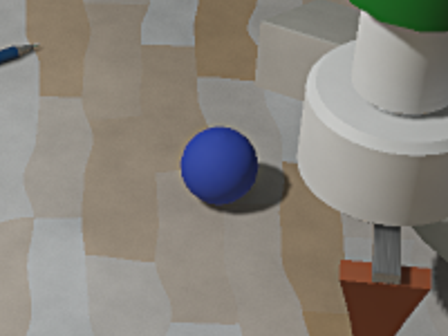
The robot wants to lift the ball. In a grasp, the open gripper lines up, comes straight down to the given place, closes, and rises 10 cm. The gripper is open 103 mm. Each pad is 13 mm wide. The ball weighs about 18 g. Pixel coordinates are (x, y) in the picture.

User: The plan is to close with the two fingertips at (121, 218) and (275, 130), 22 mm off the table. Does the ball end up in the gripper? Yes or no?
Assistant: Yes
